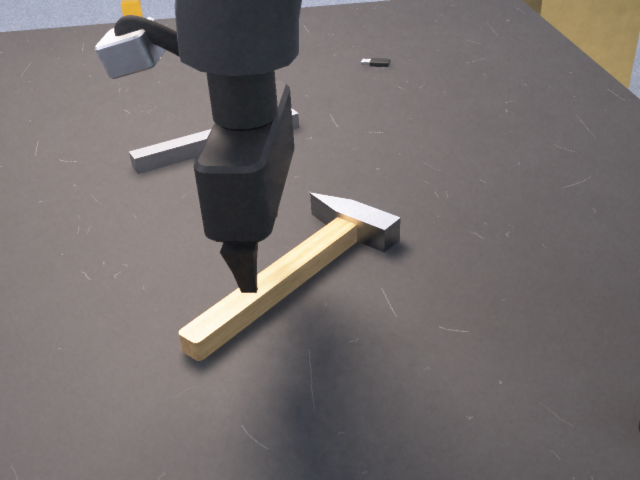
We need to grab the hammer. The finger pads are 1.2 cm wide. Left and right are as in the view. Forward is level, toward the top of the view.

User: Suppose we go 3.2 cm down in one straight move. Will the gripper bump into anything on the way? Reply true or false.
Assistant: false
